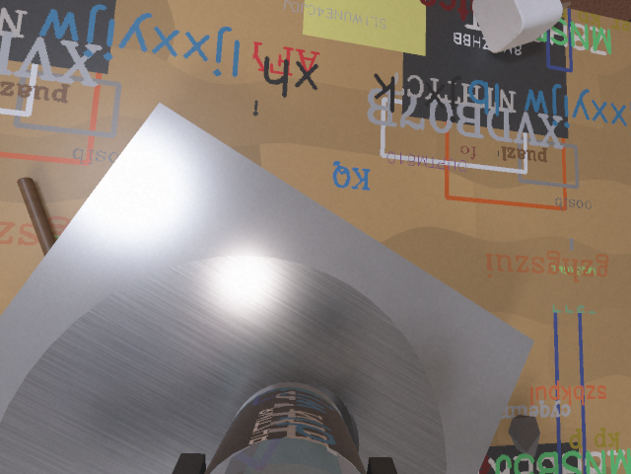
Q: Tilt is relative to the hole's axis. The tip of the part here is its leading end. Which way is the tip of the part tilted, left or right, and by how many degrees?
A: Right, 7 degrees
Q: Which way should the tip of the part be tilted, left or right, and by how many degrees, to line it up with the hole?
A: Left, 7 degrees
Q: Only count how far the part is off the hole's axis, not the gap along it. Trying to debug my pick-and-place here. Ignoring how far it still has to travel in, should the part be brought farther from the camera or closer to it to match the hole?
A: Farther
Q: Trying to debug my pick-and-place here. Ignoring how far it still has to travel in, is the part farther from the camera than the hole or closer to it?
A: Closer
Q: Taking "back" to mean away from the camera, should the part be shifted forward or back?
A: back
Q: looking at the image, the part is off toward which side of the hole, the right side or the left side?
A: the left side
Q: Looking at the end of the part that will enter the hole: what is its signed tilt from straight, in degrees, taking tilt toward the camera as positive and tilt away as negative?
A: -7°
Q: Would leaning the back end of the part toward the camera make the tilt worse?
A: Yes
